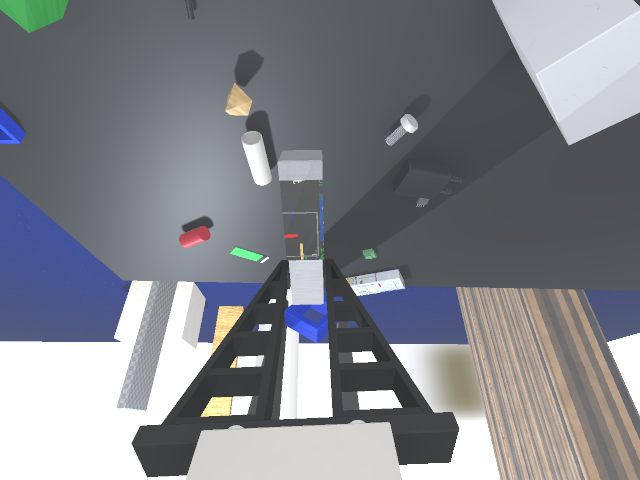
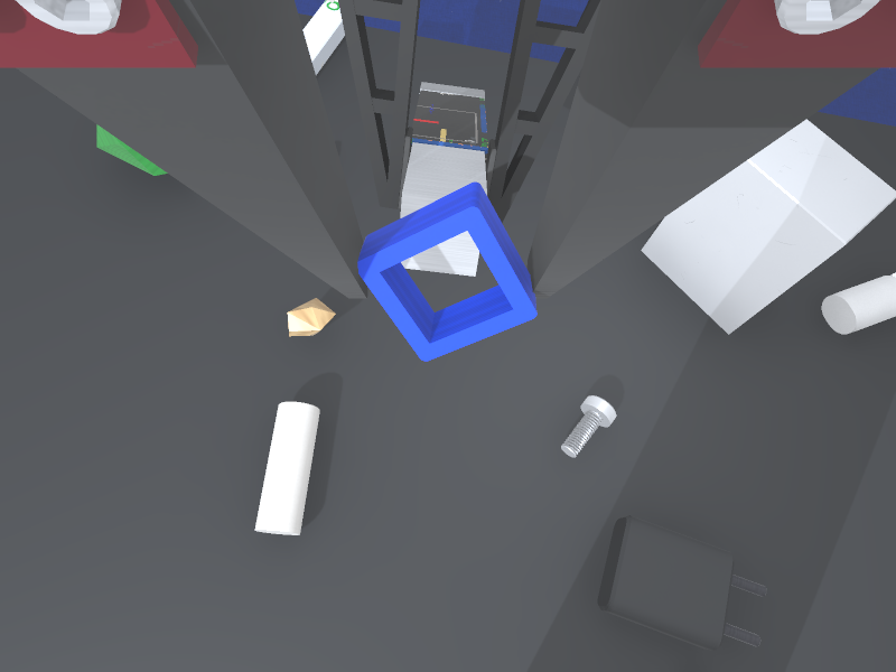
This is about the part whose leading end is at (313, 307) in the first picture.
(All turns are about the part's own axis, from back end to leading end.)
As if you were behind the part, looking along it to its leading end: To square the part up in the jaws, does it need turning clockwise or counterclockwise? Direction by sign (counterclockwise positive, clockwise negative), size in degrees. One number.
-29.3
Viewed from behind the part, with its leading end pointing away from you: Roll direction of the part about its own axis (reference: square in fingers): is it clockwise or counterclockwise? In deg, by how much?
counterclockwise, 29.3°
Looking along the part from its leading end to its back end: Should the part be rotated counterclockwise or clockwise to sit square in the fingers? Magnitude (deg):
counterclockwise, 29.3°
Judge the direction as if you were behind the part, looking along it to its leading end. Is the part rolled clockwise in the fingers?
no
